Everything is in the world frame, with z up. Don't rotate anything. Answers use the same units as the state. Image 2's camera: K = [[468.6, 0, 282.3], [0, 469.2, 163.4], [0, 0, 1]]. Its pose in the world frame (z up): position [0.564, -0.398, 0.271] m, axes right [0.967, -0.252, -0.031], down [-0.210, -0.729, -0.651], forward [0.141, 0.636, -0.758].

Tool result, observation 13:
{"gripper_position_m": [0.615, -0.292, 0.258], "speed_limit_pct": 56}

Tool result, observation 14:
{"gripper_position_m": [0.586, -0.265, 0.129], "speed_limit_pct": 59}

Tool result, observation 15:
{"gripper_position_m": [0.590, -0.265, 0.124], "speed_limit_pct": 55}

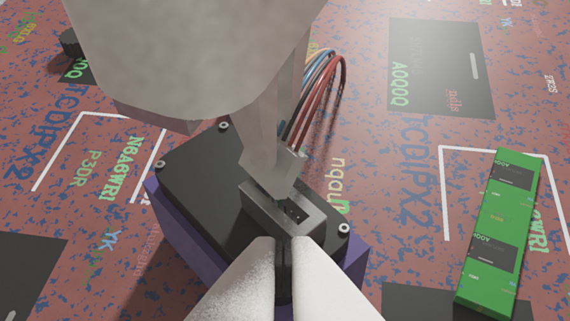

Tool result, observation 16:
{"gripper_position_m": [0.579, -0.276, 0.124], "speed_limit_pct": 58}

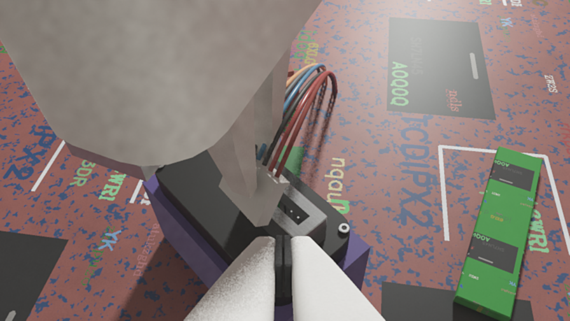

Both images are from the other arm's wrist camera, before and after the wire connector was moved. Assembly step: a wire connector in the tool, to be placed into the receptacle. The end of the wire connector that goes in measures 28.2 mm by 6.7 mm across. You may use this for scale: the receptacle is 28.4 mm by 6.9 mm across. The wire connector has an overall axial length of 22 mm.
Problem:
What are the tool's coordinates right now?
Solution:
[0.579, -0.276, 0.124]

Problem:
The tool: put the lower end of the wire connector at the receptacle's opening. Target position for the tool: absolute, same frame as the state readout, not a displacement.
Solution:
[0.596, -0.276, 0.121]

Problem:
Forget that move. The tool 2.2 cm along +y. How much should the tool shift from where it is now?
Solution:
[0.000, 0.022, 0.000]
